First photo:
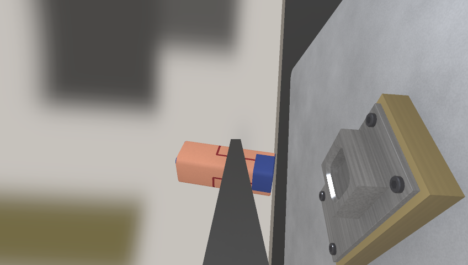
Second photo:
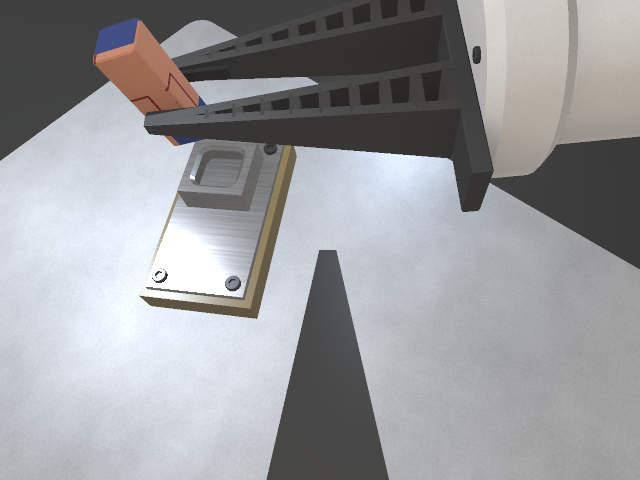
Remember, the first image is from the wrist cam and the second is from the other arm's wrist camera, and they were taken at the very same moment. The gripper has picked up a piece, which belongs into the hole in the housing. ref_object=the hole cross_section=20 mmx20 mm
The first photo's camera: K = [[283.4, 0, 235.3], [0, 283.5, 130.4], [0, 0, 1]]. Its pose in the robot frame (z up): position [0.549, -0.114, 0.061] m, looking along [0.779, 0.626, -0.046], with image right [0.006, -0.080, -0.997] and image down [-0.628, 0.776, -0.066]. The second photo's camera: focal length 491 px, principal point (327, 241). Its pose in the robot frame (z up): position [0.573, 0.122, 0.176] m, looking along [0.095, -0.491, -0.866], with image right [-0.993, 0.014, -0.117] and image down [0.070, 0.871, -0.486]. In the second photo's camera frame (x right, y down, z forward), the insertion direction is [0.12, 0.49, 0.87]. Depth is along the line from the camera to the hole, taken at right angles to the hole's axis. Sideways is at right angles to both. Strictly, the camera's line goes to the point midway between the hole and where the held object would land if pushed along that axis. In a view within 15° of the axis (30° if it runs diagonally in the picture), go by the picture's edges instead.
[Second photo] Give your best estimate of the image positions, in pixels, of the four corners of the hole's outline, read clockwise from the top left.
(203, 147), (244, 149), (233, 184), (191, 182)

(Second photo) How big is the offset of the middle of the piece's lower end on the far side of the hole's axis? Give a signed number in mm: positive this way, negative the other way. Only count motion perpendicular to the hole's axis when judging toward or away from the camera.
-3.3

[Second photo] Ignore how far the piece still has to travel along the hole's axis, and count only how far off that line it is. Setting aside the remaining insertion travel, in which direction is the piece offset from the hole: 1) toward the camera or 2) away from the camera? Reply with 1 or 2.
1

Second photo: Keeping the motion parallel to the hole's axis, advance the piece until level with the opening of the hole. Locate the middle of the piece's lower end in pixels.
(215, 172)

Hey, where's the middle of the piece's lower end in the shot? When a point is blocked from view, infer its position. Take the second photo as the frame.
(192, 127)

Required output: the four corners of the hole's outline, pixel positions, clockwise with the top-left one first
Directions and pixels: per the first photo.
(339, 144), (349, 180), (333, 202), (325, 167)

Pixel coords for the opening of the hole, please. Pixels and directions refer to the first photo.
(336, 173)

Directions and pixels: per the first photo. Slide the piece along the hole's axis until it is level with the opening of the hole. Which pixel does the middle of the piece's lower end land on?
(333, 178)

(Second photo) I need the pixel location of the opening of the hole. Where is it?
(217, 165)

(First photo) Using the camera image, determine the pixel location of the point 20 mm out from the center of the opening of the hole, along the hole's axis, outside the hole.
(295, 171)

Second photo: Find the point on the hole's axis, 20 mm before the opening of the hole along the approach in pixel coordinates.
(203, 136)

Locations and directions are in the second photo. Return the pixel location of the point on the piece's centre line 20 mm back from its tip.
(162, 94)

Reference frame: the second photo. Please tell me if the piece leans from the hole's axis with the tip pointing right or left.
Right

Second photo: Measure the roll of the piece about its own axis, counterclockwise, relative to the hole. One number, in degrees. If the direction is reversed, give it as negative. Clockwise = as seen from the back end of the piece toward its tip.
11

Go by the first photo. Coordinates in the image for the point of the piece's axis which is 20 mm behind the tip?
(232, 168)

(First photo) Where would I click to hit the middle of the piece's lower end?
(273, 174)

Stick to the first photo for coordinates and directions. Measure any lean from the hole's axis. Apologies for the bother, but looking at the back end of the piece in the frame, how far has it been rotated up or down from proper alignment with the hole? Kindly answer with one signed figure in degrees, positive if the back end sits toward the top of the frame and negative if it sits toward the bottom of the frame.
+5°

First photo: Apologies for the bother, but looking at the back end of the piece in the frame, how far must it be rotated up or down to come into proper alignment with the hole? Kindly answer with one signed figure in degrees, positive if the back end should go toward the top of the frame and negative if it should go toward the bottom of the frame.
-5°

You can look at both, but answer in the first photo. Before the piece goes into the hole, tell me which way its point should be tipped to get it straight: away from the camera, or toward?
Away
